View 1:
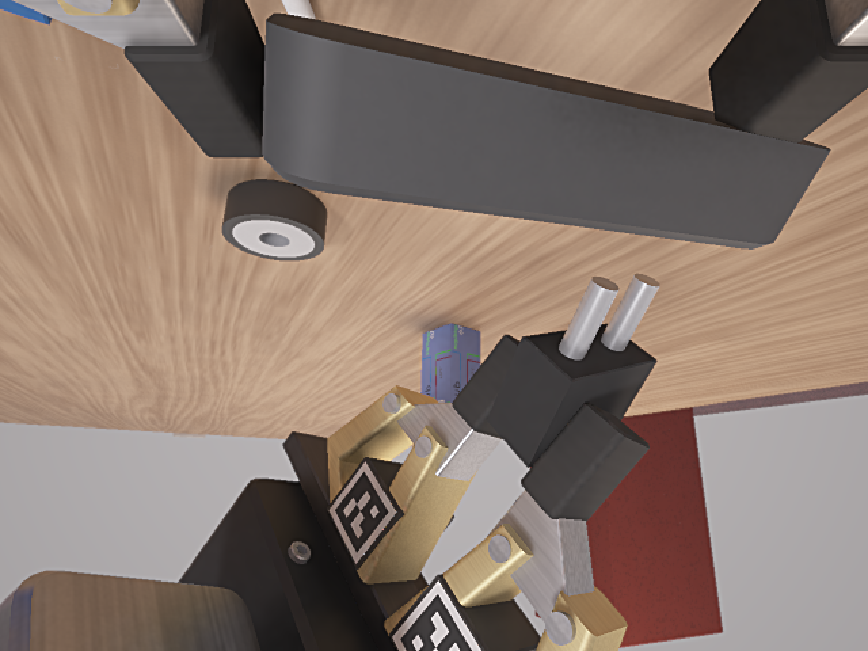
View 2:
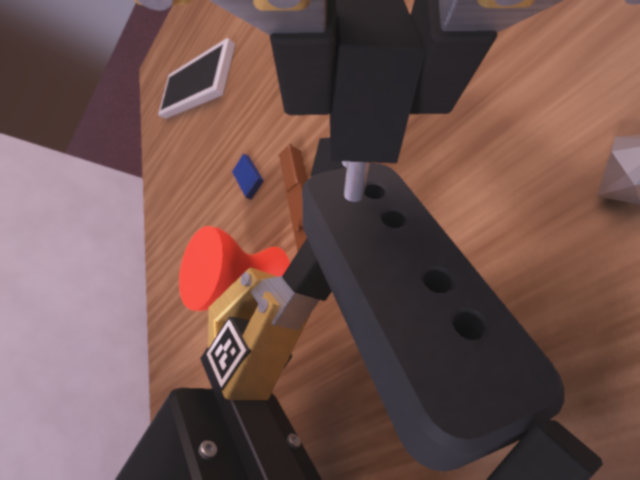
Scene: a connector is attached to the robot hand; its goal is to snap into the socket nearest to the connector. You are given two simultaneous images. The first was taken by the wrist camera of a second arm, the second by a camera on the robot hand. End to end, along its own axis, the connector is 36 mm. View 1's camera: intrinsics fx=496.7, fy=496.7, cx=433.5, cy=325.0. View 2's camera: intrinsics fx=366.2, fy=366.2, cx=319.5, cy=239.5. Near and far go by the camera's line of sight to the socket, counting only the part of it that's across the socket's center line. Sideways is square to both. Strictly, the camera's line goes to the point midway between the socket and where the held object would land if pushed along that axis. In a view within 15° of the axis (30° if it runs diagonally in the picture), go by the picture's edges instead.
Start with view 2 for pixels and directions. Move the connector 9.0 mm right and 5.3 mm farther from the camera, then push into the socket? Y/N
No. Tilt the connector's rear end 2.2° farther from the camera, pivoting on its tip. Turn it 20.1° counterclockwise, as seen from its rear end. Then make that move, and guide it straight in.

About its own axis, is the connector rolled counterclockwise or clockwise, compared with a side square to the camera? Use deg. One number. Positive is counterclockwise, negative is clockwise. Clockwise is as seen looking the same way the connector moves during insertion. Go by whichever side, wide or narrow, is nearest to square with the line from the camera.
+8.1
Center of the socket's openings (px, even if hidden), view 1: [622, 198]
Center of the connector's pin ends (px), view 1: [627, 281]
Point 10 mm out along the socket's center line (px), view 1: [600, 249]
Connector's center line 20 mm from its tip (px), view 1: [580, 371]
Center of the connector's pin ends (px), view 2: [352, 178]
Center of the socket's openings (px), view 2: [383, 203]
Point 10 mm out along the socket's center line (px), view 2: [389, 173]
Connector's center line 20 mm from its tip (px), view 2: [363, 102]
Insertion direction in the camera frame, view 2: [-0.02, 0.68, 0.73]
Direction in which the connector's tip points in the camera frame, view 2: [-0.04, 0.65, 0.76]
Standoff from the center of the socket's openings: 11.0 mm
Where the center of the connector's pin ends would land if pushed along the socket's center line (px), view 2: [348, 211]
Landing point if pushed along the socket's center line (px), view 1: [655, 221]

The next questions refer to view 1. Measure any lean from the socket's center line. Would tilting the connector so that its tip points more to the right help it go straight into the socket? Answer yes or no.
no
